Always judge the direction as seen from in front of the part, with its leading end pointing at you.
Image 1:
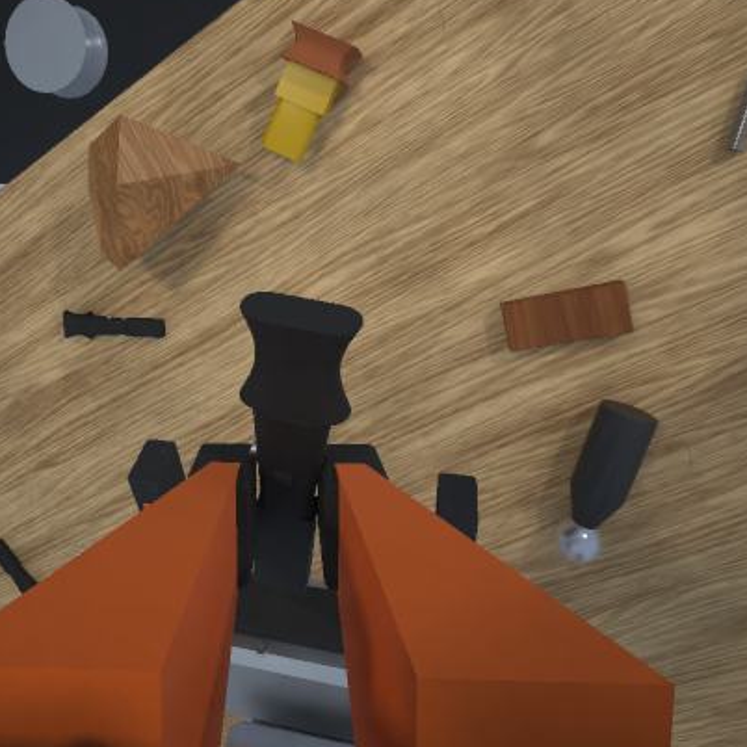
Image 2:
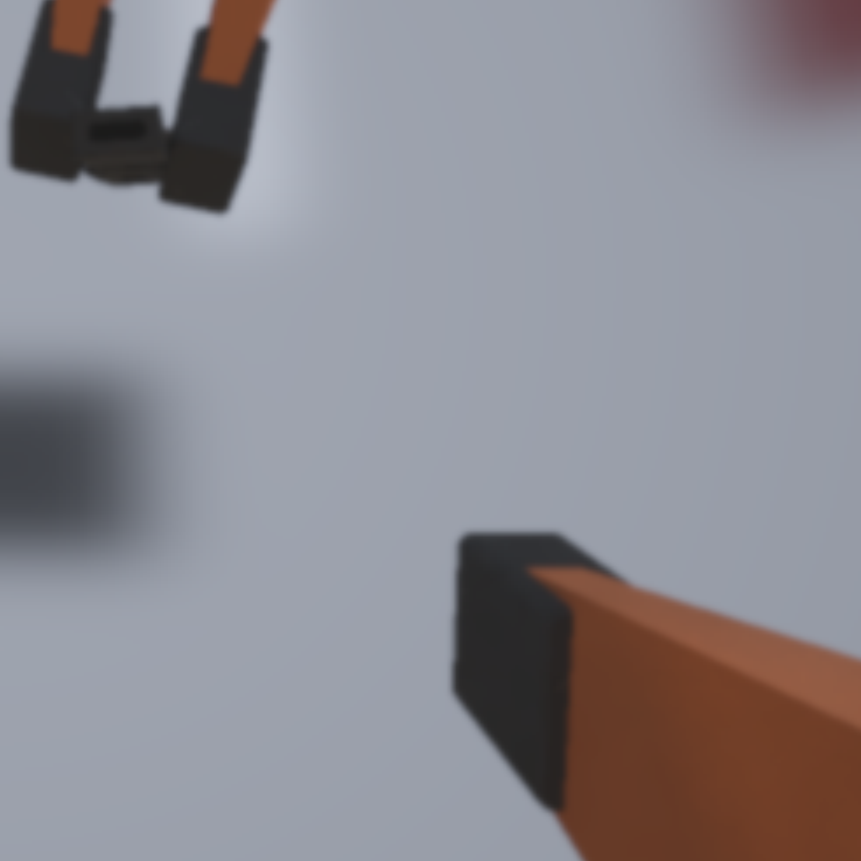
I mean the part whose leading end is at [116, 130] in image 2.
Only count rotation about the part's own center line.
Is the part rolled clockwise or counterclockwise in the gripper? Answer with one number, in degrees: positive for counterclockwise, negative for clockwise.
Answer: 15

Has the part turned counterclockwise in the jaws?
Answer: Yes
